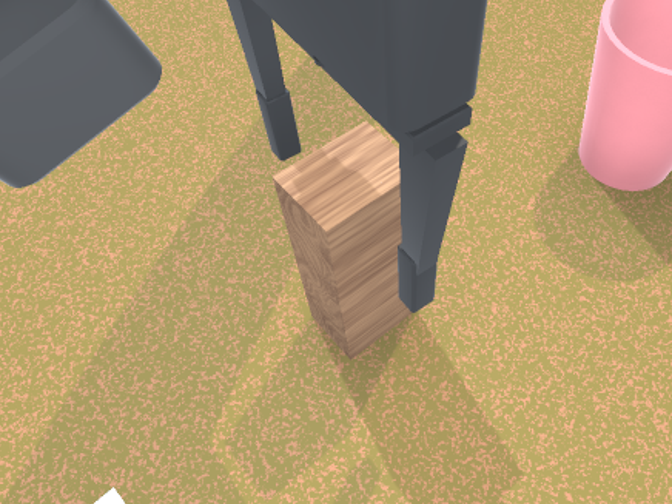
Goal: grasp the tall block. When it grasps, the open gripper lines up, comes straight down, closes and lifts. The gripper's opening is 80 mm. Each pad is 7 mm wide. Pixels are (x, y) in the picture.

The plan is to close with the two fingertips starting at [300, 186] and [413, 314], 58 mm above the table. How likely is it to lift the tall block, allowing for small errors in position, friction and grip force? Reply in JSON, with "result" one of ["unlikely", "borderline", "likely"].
{"result": "likely"}
